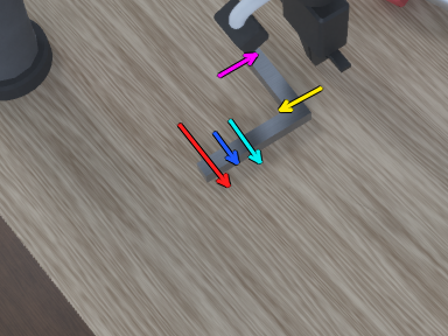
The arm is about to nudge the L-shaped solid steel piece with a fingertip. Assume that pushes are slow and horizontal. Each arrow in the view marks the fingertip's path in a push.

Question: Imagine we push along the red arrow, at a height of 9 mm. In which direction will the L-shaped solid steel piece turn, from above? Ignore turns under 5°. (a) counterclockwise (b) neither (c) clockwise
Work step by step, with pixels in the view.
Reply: The push goes from (179, 125) to (227, 185).
In the view, it goes mostly down.
The center of mass is at (262, 117).
The push's line passes left of the center of mass.
Pushing down, left of the center of mass, turns it counterclockwise.
Answer: a
